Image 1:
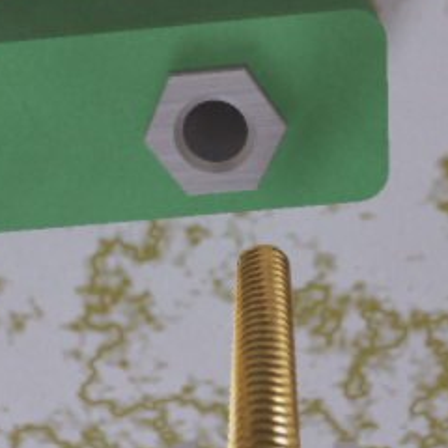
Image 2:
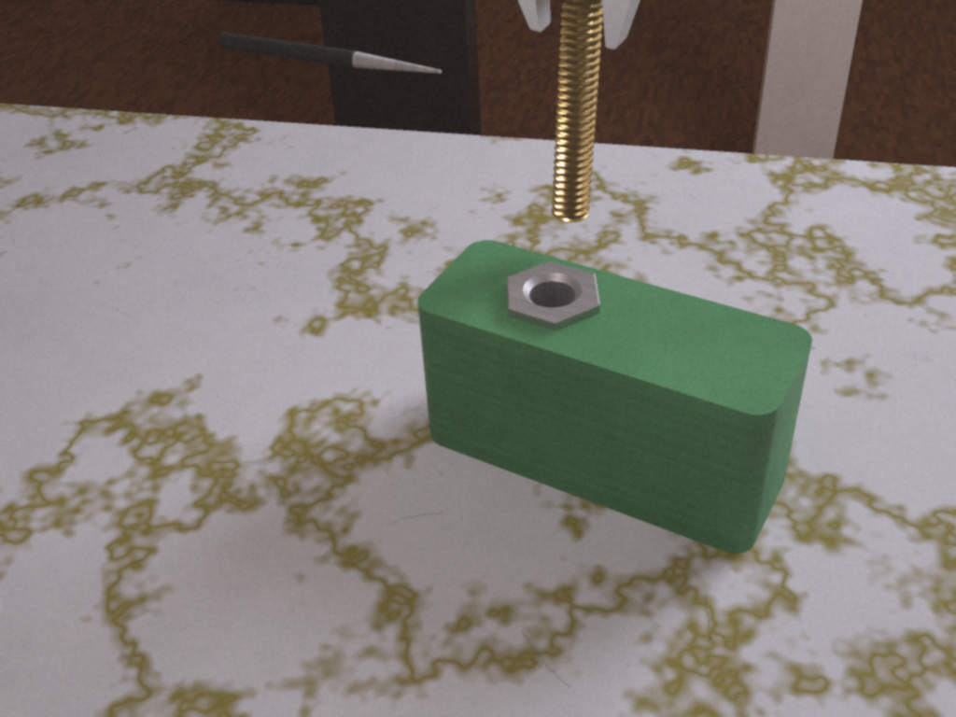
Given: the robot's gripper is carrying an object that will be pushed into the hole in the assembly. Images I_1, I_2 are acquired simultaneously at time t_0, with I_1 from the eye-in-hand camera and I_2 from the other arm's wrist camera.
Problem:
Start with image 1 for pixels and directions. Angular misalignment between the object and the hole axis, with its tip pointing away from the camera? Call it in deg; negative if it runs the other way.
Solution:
-5

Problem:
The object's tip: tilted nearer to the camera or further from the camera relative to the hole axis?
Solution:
nearer

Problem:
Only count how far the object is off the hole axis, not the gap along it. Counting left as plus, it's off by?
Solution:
-9.9 mm

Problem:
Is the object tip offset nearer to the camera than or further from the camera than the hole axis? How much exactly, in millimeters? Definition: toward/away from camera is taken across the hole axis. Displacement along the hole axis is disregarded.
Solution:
further, 21.7 mm

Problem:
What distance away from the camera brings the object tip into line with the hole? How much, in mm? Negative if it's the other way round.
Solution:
-21.7

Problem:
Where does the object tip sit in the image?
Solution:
(263, 265)

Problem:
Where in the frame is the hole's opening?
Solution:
(214, 134)

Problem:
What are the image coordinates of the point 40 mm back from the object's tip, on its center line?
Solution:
(264, 422)

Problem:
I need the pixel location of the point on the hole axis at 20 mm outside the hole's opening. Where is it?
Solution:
(208, 179)

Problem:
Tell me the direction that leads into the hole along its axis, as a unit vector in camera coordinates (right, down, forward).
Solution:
[0.00, -0.50, 0.86]

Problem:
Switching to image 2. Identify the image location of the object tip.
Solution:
(570, 214)

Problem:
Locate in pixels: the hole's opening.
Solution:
(552, 289)

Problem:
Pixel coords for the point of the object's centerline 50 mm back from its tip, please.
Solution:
(581, 23)

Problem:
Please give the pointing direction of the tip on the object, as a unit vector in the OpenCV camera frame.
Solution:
[-0.01, 0.81, 0.58]

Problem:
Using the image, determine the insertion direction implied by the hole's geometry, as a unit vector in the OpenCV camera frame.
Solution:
[0.04, 0.77, 0.64]

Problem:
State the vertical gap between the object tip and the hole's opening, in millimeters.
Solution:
7.0 mm

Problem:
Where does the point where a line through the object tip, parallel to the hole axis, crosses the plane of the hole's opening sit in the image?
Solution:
(569, 237)

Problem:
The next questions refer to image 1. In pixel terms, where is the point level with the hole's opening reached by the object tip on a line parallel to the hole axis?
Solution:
(263, 247)

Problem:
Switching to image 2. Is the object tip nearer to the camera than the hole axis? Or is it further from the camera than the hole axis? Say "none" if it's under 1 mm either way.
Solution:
further

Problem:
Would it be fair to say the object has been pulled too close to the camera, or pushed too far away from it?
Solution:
pushed
